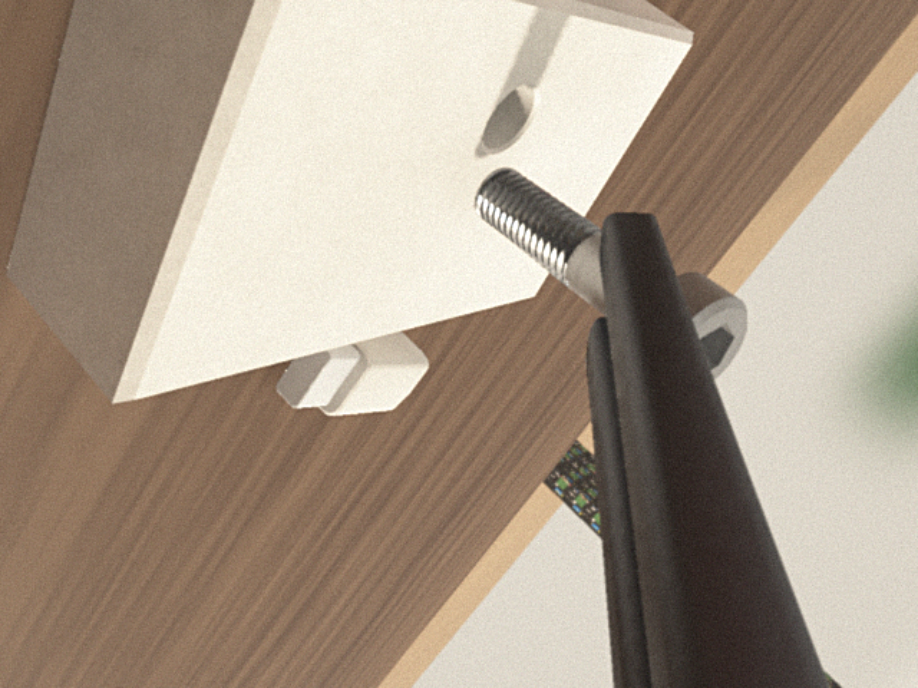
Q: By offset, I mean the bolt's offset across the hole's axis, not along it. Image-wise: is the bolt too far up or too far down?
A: Too far down
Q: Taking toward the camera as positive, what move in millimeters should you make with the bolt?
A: 2 mm
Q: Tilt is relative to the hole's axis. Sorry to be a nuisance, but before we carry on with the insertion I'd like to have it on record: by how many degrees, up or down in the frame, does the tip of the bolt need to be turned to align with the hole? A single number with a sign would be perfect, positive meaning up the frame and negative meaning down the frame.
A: +3°
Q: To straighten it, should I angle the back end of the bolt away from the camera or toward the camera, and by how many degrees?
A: Away from the camera, 18 degrees
